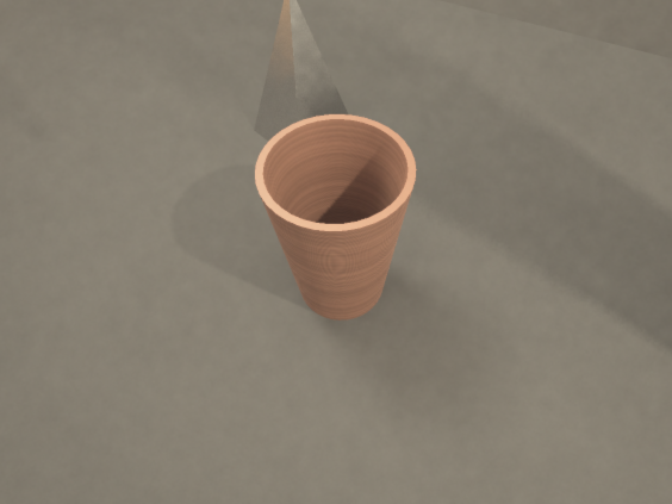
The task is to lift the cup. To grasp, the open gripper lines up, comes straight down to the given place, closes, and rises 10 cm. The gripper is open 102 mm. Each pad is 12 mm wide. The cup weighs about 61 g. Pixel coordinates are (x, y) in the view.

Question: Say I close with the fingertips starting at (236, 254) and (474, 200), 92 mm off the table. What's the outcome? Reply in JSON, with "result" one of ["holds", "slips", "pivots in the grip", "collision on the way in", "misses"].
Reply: {"result": "slips"}
